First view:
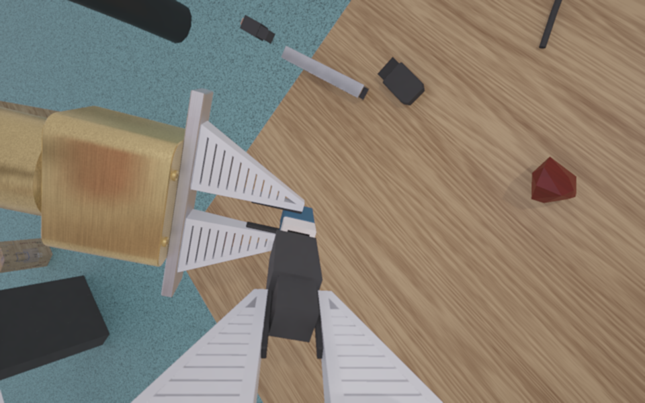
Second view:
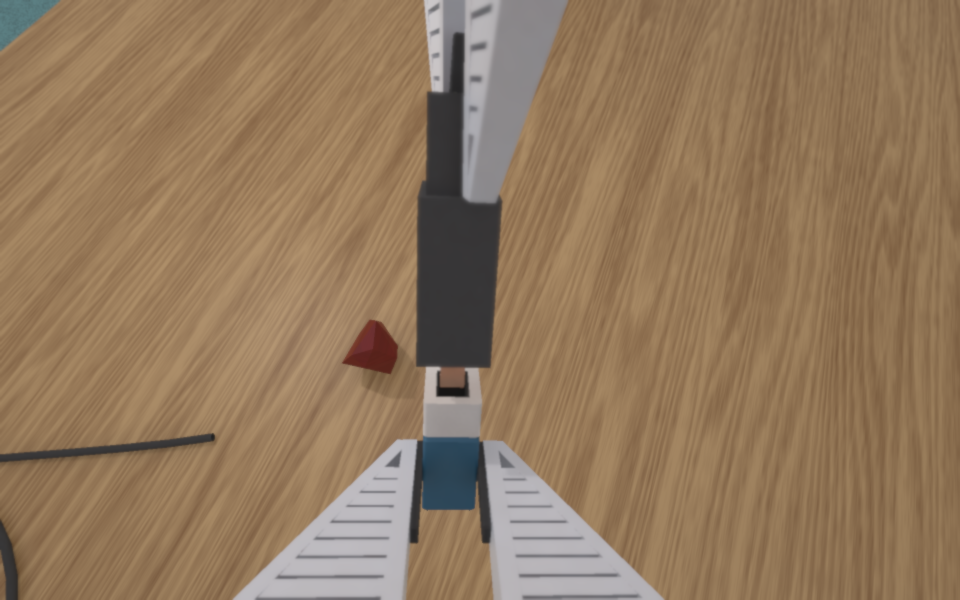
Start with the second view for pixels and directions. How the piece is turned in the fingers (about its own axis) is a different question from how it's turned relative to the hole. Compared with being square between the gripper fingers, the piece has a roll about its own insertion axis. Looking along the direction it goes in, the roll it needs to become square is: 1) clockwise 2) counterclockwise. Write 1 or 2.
2

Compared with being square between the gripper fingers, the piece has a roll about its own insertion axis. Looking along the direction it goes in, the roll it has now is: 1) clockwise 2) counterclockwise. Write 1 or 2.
1

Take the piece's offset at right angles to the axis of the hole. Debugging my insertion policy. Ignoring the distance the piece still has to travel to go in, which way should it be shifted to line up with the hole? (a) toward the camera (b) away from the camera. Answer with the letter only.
b

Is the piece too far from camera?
No

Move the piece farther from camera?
Yes
